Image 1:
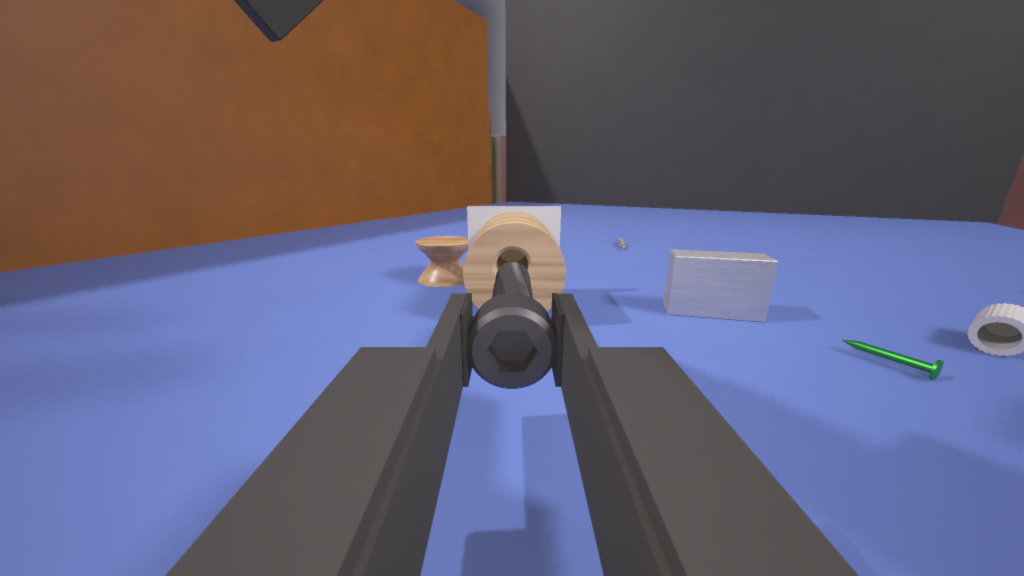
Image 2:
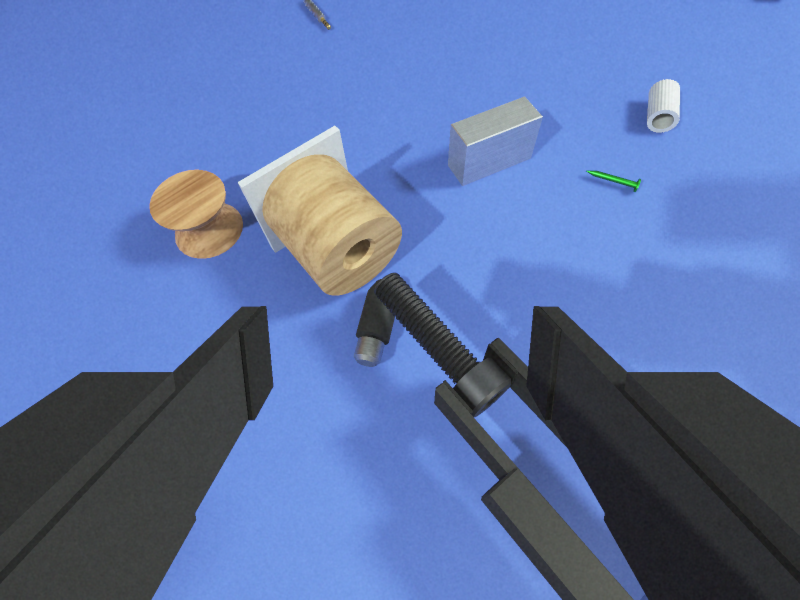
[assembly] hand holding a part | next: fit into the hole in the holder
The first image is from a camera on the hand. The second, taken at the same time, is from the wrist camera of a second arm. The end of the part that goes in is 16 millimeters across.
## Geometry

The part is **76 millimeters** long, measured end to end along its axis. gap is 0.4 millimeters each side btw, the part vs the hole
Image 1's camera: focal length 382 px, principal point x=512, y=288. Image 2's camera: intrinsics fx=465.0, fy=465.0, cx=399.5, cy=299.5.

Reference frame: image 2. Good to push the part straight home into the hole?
Yes. It's lined up and straight, so slide it straight in.

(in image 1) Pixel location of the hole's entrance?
x=512, y=266

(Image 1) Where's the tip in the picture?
x=512, y=277

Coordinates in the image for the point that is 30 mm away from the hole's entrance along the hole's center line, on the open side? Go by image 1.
x=512, y=282

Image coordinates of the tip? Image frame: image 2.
x=385, y=283

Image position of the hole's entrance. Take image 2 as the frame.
x=359, y=254

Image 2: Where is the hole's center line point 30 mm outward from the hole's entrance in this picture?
x=395, y=293

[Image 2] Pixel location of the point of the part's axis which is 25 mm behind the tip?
x=417, y=318

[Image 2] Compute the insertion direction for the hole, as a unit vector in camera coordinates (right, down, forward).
[-0.62, -0.68, 0.38]

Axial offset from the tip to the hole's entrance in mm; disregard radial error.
22.4 mm

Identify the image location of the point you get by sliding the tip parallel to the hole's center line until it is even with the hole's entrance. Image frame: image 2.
x=359, y=254

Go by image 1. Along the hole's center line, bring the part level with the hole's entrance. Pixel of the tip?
x=512, y=266

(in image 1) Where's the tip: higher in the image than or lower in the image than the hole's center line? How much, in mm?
0.1 mm lower

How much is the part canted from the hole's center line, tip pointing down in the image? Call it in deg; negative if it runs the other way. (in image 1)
0
